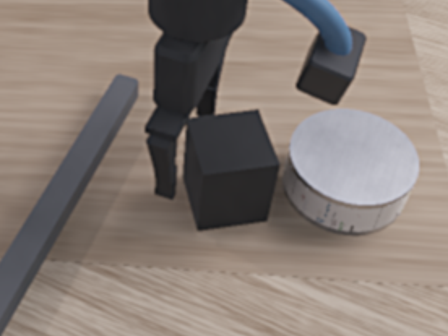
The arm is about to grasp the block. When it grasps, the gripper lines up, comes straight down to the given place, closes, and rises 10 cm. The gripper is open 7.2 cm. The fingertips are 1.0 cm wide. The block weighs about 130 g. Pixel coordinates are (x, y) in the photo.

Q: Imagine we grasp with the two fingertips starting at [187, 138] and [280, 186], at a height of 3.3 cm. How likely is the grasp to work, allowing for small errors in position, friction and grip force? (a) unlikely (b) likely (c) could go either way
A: c
